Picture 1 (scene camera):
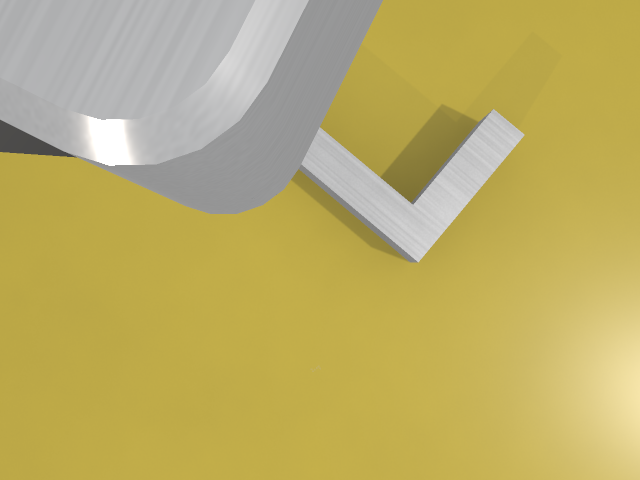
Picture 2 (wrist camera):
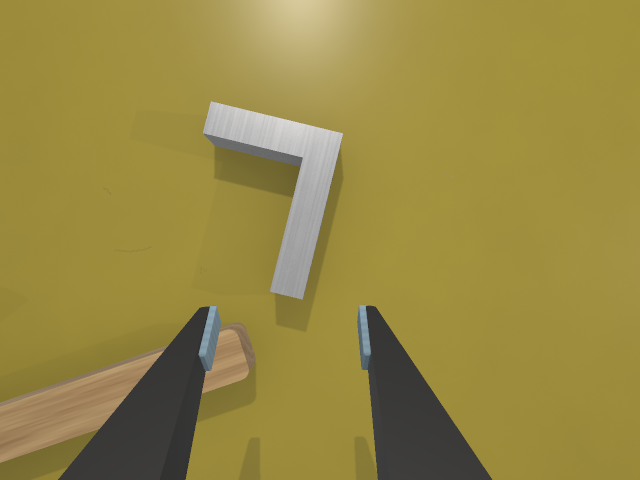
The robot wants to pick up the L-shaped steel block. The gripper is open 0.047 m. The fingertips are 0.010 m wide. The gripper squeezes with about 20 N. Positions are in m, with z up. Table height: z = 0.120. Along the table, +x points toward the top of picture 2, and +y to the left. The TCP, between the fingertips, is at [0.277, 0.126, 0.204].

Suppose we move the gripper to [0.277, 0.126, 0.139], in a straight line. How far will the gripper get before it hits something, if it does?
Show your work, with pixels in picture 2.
Path of the gripper's tip: [288, 313] to [298, 294]
Height above the table: 0.084 m to 0.019 m
Nothing is in the way.
Answer: All the way

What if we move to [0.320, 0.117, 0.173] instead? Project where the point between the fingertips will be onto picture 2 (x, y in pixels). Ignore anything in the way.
[314, 199]

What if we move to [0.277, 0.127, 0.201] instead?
[284, 311]
